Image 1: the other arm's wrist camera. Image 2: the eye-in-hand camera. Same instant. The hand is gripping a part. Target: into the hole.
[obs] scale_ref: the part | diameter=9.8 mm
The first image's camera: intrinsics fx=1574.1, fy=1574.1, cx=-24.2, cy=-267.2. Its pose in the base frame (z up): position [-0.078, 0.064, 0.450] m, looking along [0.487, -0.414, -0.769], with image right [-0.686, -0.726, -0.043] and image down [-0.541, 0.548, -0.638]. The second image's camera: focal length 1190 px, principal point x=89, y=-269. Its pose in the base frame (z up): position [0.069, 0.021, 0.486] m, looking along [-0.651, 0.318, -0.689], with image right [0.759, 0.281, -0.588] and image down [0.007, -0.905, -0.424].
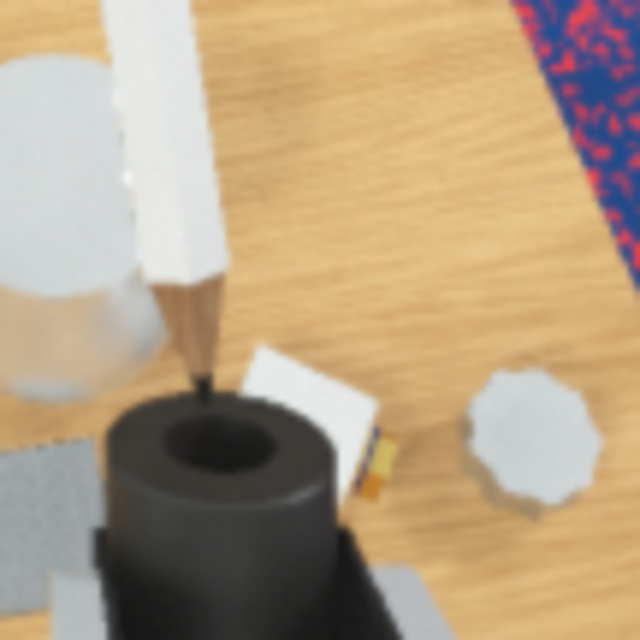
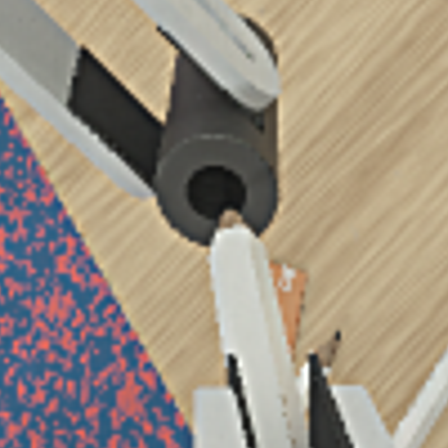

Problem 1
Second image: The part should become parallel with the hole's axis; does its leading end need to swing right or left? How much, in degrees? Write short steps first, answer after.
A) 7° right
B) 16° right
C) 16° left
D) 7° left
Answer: Leading end at x=228, y=207
50 mm back along its center line: x=263, y=390
If it were straight, that would be at x=216, y=407
The difference has a component of 45.8 px right
At about 7.15 px/mm, that's 45.8 / 7.15 = 6.4 mm
Its rear end leans asin(6.4 / 50) = 7° that way, so its leading end points left
=> A
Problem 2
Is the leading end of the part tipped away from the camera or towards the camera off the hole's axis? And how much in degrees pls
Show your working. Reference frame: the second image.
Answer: If it were straight, the part would be seen about 32° from end-on
It's seen about 29° from end-on
Its rear end leans 32 - 29 = 3° towards the camera, so its leading end points away from the camera
=> Away, 3°
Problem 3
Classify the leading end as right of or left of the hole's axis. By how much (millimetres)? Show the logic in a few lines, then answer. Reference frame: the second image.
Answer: Leading end at x=228, y=207, hole at x=216, y=193
Gap along the axis ≈ 2.9 mm
Pushed straight in, it lands at x=228, y=198
Its miss has a component of 12.9 px right
Scale that way ≈ 5.44 px/mm
Offset = 12.9 / 5.44 = 2.4 mm
=> Right, 2.4 mm
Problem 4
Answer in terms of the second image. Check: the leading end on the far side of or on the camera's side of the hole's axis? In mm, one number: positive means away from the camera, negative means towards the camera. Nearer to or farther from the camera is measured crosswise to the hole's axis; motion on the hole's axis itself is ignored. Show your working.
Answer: The second image: leading end at x=228, y=207, hole at x=216, y=193
The first image: leading end at x=205, y=404, hole at x=219, y=443
Let g be the gap along the axis, d the offset away from the second image's camera, and s the offset to the right in the second image
s ≈ 2.4 mm
In the second image it looks 2.2 mm out along the axis: 0.52 g + 0.85 d - 0.01 s = 2.2
In the first image it looks 3.6 mm out along the axis: 0.89 g + 0.36 d + 0.29 s = 3.6
Solving: g = 2.9 mm, d = 0.8 mm
=> 0.8
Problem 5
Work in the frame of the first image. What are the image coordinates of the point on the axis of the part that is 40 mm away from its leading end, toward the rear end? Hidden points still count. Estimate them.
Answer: x=146, y=13
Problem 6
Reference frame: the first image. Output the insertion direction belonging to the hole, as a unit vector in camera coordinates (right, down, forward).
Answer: [0.01, 1.00, 0.06]
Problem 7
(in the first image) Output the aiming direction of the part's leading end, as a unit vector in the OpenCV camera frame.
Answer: [0.15, 0.99, 0.01]
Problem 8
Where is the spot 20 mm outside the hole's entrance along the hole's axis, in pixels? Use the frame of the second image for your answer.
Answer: x=211, y=259
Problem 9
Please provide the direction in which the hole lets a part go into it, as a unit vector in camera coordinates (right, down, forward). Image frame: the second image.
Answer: [0.15, -0.18, 0.97]
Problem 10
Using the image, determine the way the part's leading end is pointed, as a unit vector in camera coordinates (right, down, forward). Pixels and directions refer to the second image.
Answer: [0.02, -0.12, 0.99]
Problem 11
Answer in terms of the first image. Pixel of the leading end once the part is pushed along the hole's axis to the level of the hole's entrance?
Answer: x=205, y=432
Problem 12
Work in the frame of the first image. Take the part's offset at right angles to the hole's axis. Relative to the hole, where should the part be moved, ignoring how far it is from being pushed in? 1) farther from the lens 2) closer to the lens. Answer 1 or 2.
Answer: 2
